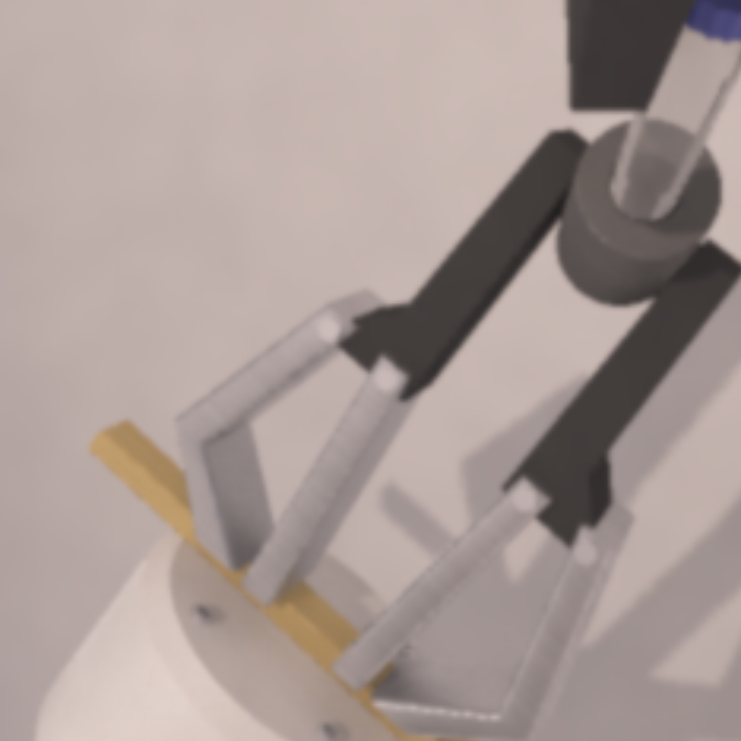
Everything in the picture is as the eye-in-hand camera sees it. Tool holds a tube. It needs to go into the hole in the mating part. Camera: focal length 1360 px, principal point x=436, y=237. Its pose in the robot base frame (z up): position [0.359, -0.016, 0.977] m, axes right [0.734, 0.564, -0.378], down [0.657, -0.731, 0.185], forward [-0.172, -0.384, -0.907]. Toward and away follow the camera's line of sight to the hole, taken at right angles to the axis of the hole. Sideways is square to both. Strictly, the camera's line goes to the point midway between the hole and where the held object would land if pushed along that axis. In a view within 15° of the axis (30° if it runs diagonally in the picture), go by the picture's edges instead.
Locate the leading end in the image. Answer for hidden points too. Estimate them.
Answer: x=644, y=190

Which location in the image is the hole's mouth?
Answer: x=649, y=186

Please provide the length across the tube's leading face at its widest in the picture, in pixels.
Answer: 60

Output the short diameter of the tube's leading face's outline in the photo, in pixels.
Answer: 57

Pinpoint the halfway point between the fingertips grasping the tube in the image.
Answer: x=698, y=37

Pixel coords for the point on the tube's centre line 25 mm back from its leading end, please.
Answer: x=665, y=139

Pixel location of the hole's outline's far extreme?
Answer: x=665, y=156

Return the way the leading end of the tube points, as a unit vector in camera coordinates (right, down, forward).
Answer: [0.03, 0.26, 0.97]

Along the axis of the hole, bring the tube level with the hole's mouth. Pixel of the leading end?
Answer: x=636, y=206

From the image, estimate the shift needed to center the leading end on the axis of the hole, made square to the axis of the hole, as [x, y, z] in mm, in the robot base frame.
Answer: [-0.5, 3.5, -2.3]

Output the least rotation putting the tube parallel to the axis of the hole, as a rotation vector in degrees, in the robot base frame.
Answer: [-1, 1, -1]

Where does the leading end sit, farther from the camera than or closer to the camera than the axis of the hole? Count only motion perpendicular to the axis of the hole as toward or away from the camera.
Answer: Closer

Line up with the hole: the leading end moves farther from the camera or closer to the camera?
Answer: Farther
